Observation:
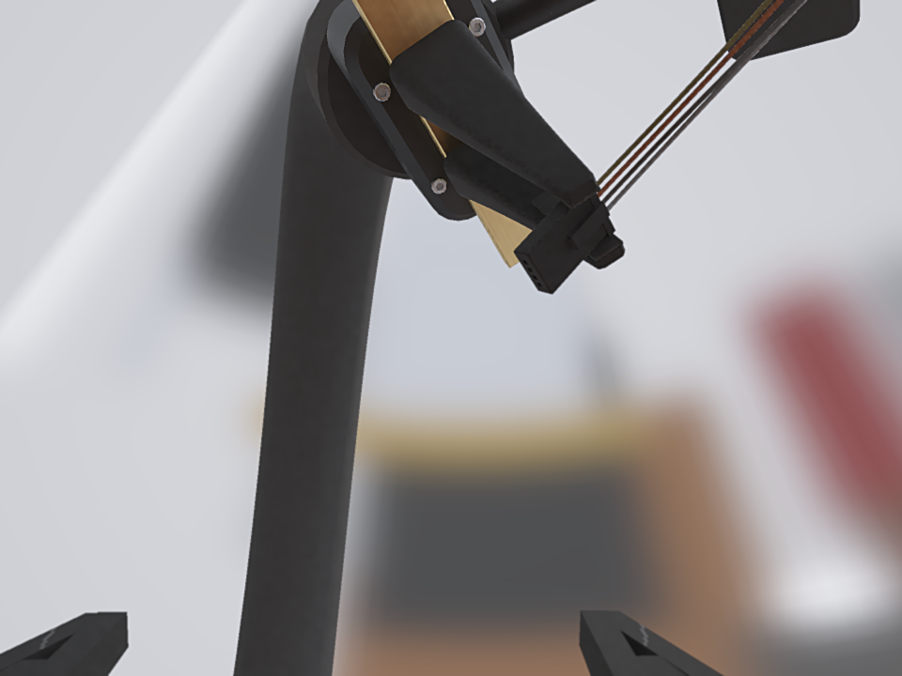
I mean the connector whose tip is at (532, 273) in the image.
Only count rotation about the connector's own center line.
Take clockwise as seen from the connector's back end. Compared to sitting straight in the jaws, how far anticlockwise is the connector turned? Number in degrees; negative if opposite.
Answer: -5
